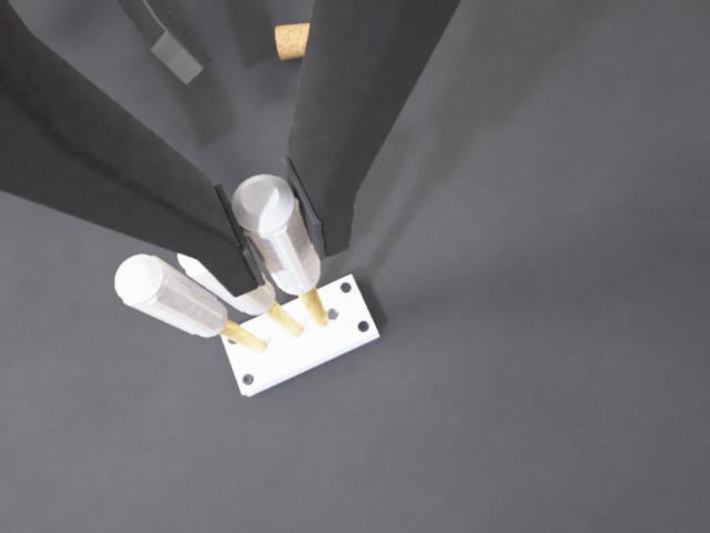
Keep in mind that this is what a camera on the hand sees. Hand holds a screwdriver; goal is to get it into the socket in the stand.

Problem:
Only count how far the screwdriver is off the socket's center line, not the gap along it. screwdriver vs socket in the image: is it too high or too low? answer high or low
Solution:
low
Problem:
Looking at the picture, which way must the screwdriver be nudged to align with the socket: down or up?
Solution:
Up
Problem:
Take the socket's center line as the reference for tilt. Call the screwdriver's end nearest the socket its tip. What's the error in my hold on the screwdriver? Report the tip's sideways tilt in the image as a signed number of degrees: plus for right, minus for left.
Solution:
-4°
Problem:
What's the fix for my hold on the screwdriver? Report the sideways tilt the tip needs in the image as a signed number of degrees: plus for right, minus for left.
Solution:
4°
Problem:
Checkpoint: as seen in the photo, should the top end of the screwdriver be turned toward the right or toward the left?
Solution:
left
